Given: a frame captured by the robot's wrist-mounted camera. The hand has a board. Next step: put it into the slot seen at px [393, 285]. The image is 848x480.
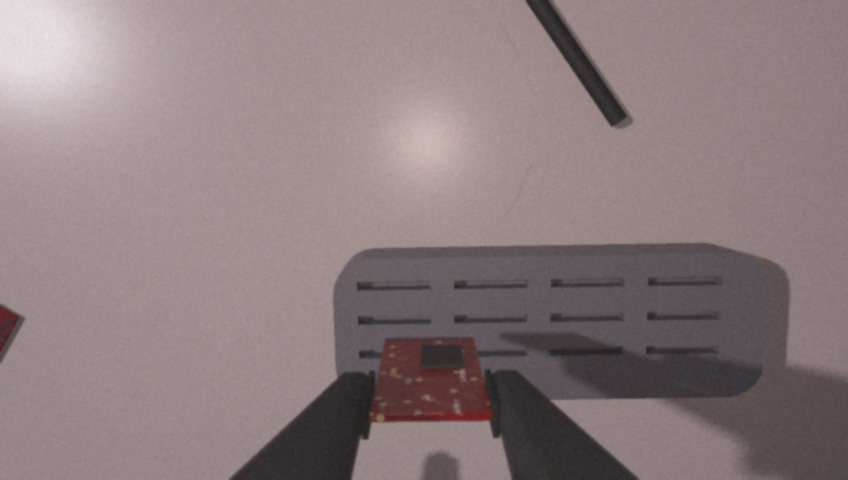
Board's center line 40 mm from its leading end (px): (430, 402)
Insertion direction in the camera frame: [0.00, -0.14, 0.99]
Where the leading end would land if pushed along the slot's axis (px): (428, 300)
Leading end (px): (429, 340)
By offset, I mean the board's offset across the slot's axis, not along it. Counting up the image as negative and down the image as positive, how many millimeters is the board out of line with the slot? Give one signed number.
+4.5 mm
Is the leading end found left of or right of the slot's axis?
Right
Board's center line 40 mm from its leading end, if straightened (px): (430, 402)
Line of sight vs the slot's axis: 12.2°
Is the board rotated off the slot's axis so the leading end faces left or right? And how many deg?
0.0°
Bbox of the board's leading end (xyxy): [385, 336, 473, 344]
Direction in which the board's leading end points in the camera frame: [0.00, -0.14, 0.99]
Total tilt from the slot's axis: 0.0°
